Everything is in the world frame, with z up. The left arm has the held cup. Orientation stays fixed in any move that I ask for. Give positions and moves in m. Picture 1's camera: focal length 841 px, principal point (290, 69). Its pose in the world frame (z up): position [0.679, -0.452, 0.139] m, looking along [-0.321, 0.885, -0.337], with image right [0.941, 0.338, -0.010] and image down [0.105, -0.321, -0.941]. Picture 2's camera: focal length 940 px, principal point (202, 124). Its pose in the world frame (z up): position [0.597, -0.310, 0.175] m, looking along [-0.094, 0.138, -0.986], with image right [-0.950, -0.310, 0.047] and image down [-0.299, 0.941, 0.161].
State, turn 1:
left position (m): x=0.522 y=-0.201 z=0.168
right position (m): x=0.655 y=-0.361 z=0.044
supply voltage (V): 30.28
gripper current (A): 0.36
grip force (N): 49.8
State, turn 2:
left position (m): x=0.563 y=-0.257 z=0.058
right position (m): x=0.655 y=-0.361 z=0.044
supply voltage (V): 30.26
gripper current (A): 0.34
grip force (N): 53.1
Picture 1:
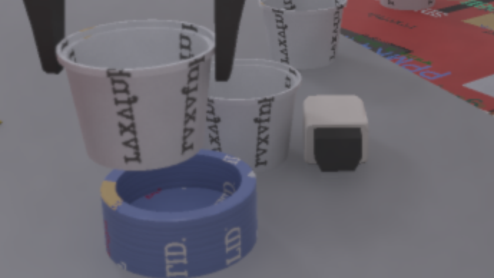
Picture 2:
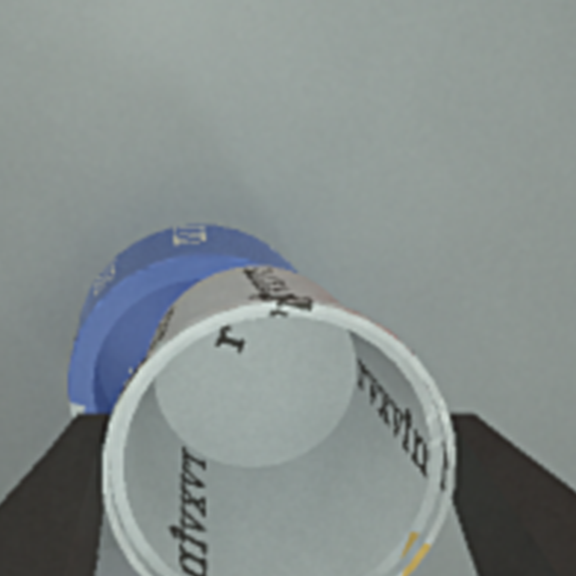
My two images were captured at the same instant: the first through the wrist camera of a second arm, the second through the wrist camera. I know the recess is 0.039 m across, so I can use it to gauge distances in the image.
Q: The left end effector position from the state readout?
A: x=0.563 y=-0.257 z=0.058
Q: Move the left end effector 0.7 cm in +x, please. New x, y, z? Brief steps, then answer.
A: Now at x=0.563 y=-0.257 z=0.058
Move by x=0.007 y=0.000 z=0.000
x: 0.563 + 0.007 = 0.570
y: -0.257 + 0.000 = -0.257
z: 0.058 + 0.000 = 0.058
=> x=0.570 y=-0.257 z=0.058
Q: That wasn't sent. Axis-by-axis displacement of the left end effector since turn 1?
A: x=0.041 y=-0.056 z=-0.110
